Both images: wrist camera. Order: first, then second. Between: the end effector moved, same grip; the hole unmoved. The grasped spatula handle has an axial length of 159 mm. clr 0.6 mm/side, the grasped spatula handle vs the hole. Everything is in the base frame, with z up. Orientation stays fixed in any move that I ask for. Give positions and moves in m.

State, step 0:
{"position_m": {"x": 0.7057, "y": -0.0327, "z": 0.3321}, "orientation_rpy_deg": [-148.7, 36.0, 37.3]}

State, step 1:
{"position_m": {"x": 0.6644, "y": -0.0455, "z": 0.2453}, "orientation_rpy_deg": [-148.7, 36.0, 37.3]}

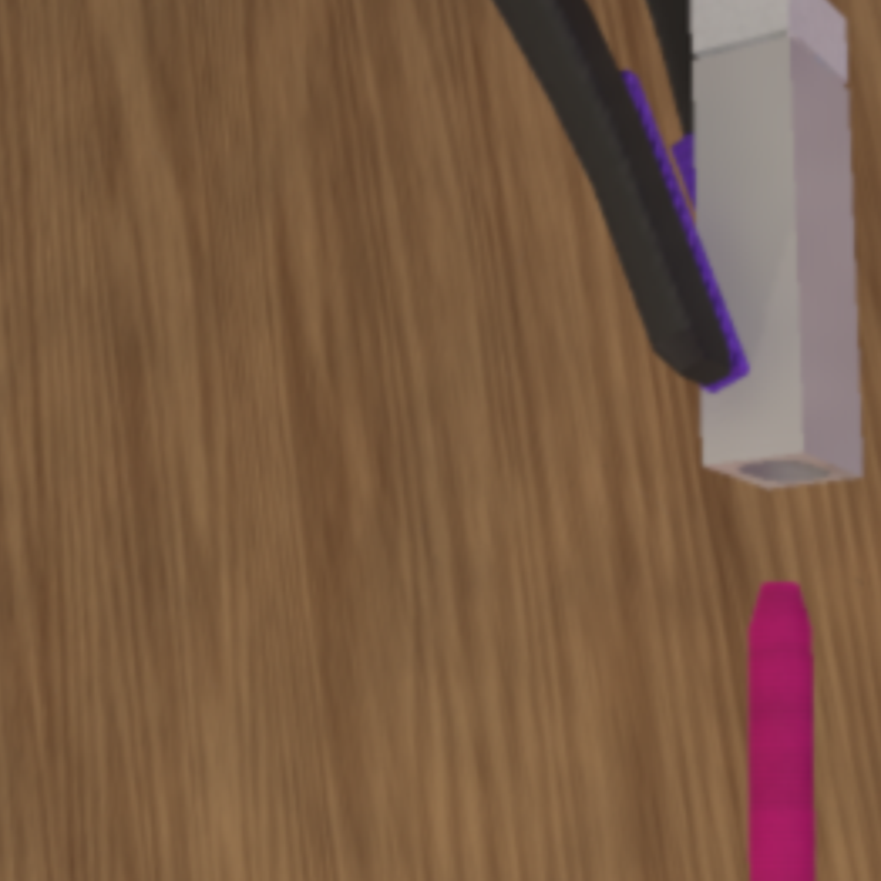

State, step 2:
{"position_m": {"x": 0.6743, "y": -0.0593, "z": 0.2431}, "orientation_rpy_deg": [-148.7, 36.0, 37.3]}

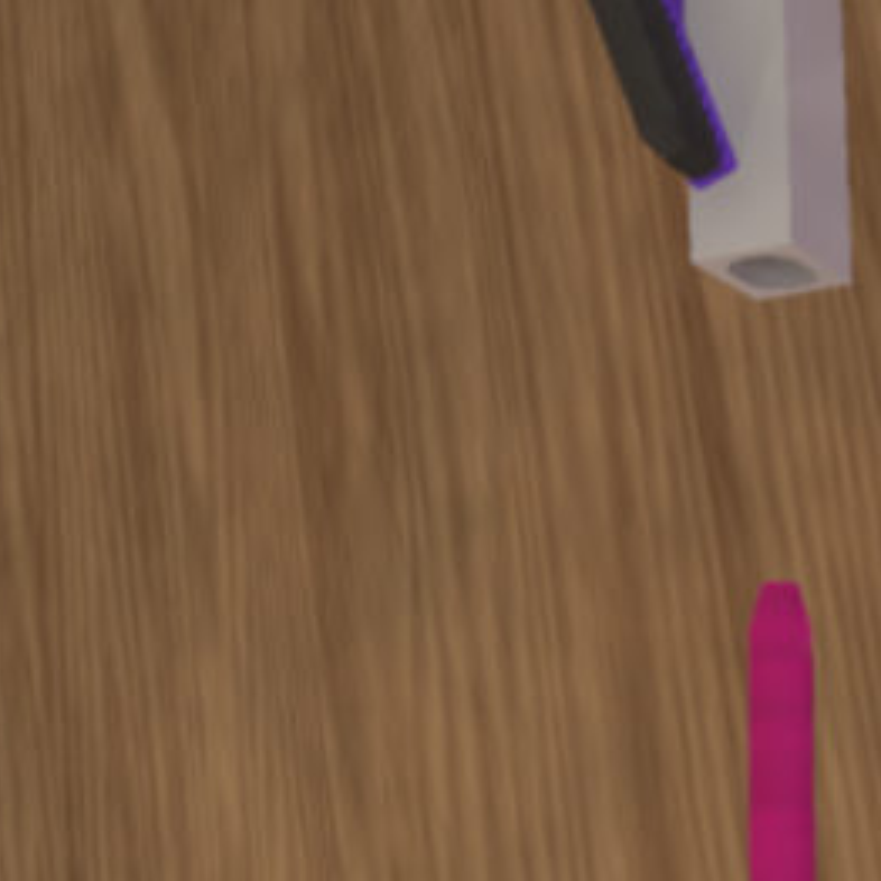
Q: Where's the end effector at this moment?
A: {"x": 0.6743, "y": -0.0593, "z": 0.2431}
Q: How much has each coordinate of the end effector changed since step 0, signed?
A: {"x": -0.0314, "y": -0.0266, "z": -0.0890}
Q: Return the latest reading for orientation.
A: [-148.7, 36.0, 37.3]
